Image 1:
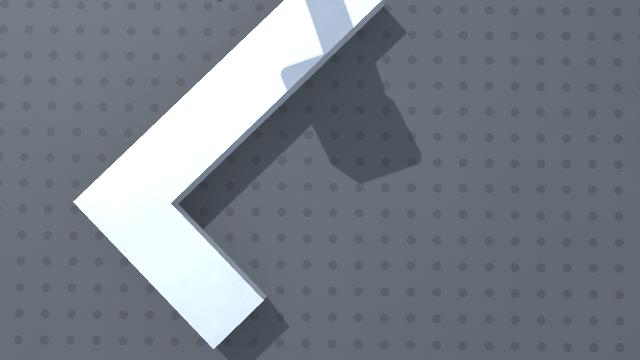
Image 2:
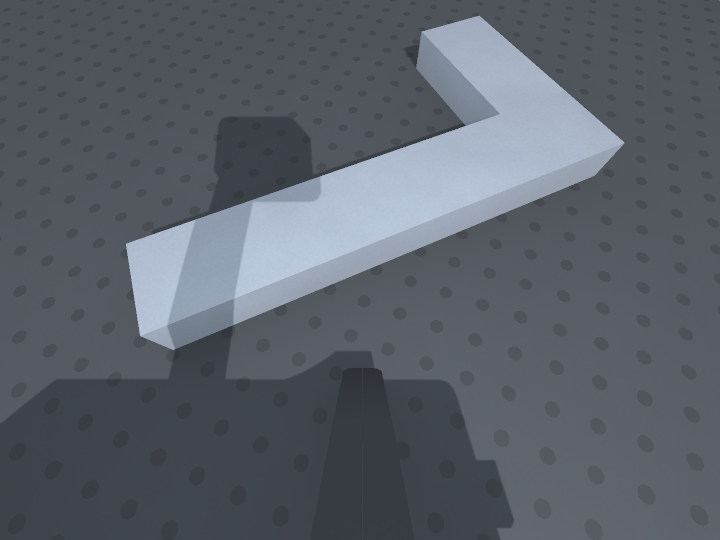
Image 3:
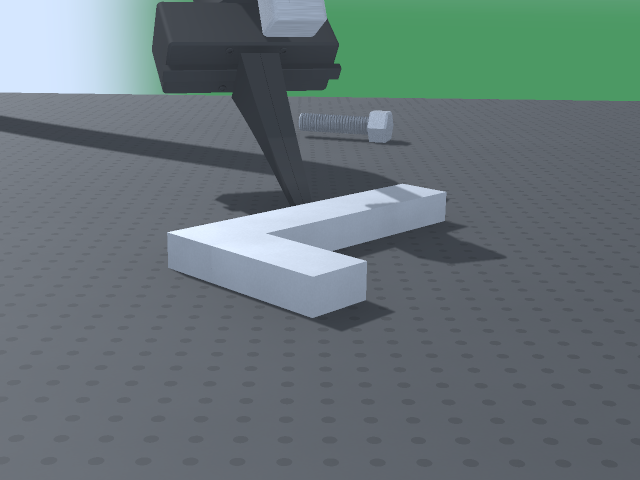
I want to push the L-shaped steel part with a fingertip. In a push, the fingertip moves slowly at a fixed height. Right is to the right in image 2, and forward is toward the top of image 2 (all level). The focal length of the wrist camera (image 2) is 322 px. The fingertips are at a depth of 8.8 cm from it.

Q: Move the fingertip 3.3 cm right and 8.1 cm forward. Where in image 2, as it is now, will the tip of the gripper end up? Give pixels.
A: (447, 154)

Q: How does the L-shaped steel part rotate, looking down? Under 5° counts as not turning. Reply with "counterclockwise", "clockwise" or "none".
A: none

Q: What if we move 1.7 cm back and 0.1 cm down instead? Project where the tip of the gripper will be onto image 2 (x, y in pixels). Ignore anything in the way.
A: (362, 445)
